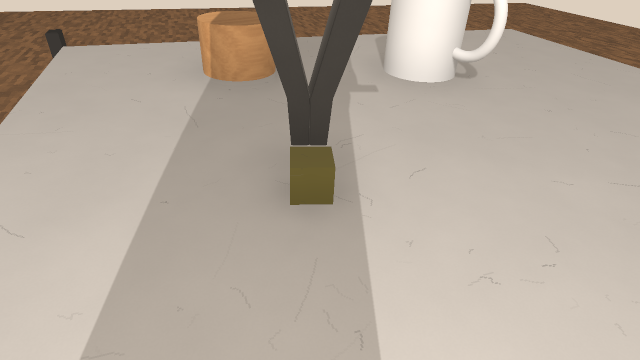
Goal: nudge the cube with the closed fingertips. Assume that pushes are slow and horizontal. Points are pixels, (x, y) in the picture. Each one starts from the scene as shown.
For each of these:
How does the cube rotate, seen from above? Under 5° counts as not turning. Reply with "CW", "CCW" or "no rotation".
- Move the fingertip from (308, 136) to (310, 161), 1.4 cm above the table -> no rotation
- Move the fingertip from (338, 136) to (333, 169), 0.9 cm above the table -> CW
